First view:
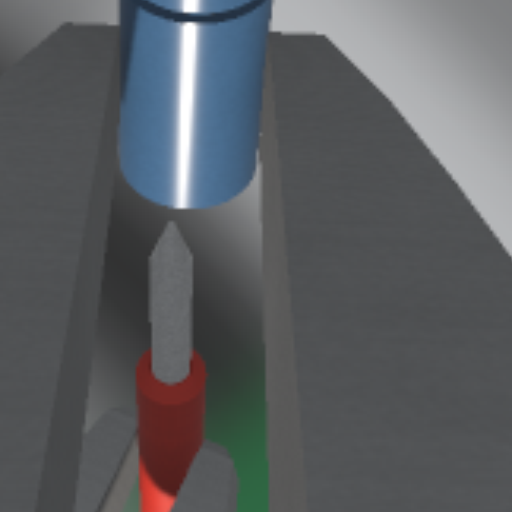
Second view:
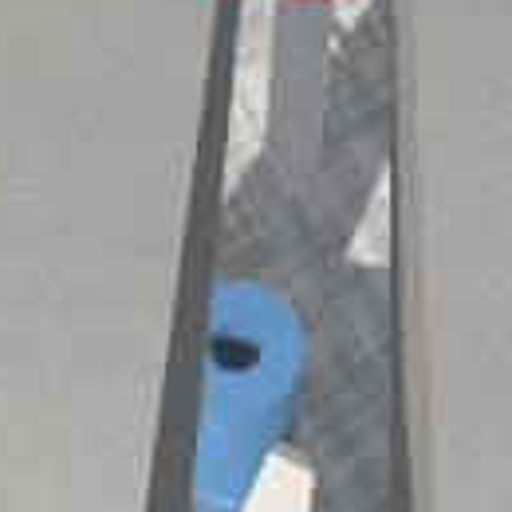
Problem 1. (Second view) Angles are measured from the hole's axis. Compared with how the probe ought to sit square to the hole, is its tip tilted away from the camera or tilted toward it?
Toward it
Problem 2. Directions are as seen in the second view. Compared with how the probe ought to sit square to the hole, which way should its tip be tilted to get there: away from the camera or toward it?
Away from the camera
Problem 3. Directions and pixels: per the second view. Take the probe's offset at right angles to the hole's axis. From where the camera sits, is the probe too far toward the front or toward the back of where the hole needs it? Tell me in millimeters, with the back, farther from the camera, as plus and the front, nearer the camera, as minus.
+7.1 mm
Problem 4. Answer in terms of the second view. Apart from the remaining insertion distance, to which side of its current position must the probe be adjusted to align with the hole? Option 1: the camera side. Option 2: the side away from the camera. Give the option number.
1
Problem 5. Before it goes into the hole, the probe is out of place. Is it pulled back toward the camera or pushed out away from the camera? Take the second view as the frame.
Pushed out
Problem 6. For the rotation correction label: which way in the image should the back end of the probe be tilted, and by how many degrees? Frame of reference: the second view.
Left, 1.5°
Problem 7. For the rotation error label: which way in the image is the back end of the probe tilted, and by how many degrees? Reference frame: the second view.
Right, 1.5°
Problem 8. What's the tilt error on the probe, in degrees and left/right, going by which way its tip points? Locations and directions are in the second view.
1.5° left
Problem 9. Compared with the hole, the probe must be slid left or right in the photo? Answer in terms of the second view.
Left
